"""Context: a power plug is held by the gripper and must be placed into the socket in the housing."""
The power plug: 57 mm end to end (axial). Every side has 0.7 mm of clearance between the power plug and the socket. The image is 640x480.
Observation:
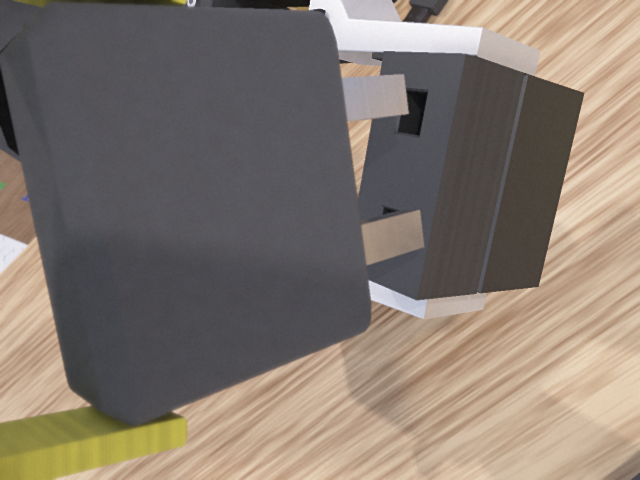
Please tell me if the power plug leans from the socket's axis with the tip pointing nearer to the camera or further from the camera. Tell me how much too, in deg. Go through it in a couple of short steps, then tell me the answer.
If it were straight, the power plug would be seen about 41° from end-on
It's seen about 43° from end-on
Its rear end leans 43 - 41 = 2° further from the camera, so its tip points nearer to the camera
So: nearer, 2°
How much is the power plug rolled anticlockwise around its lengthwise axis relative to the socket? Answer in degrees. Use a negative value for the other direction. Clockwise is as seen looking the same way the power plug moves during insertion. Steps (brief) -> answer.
Across its tip, its midline runs from (397, 76) to (417, 245)
Matched to the socket, that would run from (411, 75) to (403, 243)
So it's rolled about 13° anticlockwise
So: 13
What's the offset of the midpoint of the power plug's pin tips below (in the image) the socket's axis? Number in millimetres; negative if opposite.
-1.8
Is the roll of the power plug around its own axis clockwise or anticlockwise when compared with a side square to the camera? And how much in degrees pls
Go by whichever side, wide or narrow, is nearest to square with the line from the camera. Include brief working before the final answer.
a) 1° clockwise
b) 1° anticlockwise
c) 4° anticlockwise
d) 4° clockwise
Across its tip, its midline runs from (397, 76) to (417, 245)
Square to the camera, that would run from (392, 77) to (421, 245)
So it's rolled about 4° clockwise
So: d
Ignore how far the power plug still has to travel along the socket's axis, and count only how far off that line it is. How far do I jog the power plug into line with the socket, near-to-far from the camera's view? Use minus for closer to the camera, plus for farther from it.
+7.8 mm
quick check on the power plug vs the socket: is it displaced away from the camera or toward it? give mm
toward the camera, 7.8 mm
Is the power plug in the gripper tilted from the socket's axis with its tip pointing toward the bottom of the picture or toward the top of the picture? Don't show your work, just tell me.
up
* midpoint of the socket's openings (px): (399, 172)
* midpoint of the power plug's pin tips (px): (407, 162)
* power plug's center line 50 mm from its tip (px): (115, 217)
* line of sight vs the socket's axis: 41°
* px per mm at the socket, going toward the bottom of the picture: 5.5
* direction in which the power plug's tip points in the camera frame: [0.77, -0.20, 0.61]
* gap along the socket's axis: 7.3 mm
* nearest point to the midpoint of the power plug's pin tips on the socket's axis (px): (372, 169)
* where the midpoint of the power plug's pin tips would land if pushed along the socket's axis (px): (434, 166)
